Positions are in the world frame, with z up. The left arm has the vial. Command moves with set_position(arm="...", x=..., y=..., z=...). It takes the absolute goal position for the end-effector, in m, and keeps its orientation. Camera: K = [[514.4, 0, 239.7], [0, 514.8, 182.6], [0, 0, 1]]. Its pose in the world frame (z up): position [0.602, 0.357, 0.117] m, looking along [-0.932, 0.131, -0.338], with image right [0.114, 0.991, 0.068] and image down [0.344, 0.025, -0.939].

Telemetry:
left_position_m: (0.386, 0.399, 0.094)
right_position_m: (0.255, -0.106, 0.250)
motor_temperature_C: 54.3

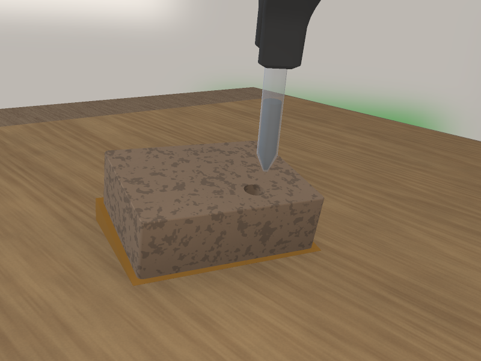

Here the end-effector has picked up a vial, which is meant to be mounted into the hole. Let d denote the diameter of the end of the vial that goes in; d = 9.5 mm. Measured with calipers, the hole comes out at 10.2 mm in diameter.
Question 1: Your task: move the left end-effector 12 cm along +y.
set_position(arm="left", x=0.386, y=0.519, z=0.094)
